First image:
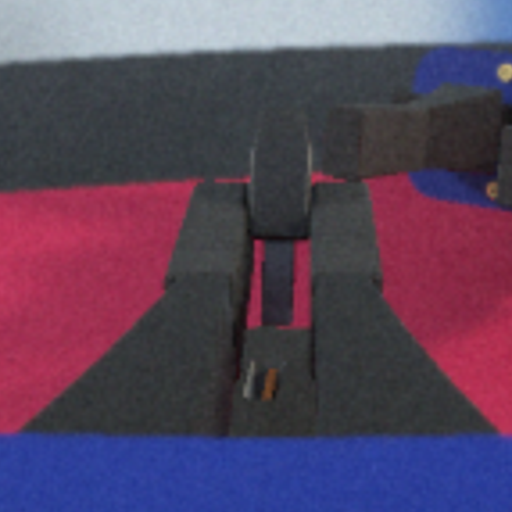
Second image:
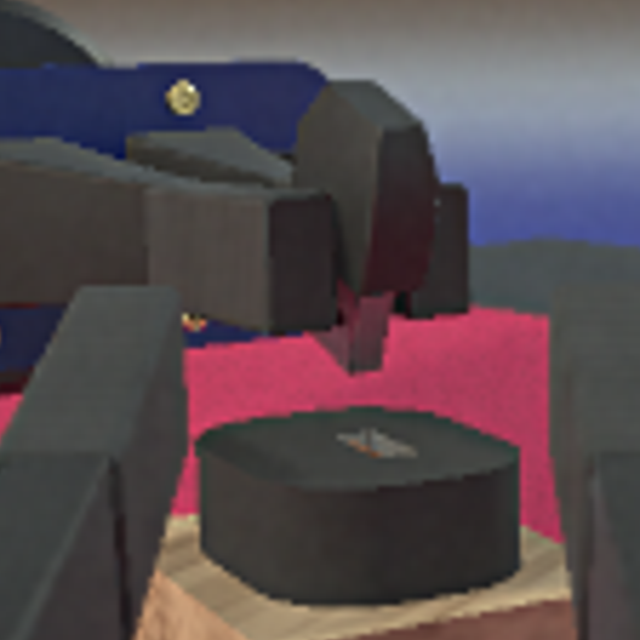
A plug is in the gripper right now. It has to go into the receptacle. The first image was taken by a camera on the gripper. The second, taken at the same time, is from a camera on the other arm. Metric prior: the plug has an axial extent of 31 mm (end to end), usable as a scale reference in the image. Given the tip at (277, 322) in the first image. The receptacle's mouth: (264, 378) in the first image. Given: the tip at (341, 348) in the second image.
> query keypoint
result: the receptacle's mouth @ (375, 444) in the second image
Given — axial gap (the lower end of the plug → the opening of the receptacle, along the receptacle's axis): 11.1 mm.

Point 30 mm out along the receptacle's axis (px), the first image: (259, 192)

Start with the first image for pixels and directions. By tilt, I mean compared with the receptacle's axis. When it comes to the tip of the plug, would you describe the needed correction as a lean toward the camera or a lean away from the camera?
Away

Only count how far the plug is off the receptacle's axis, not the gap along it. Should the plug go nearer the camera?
No

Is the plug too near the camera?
Yes

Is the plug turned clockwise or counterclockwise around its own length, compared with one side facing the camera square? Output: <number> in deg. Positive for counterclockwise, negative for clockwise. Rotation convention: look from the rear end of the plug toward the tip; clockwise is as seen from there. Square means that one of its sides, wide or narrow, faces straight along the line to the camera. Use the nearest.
-1.5
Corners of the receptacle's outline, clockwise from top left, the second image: (332, 436), (372, 431), (420, 452), (379, 457)
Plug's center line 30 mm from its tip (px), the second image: (374, 109)
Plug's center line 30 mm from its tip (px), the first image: (284, 118)
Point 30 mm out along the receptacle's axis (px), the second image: (369, 185)

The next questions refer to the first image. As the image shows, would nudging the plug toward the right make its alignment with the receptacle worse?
Yes

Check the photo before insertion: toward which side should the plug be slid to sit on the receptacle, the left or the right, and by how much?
The left, 2.2 mm

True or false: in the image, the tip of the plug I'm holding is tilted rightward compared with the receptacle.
False

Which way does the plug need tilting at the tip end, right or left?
Right
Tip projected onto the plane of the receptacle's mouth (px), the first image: (278, 388)

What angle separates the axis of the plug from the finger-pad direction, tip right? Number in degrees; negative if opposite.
-2.2
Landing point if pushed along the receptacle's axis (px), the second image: (344, 441)

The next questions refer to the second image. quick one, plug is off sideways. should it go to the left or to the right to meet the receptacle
to the right

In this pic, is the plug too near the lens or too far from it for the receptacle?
Too far

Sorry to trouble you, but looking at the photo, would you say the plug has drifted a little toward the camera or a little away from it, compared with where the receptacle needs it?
away

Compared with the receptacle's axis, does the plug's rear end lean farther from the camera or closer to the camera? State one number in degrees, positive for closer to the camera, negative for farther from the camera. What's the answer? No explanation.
20.3
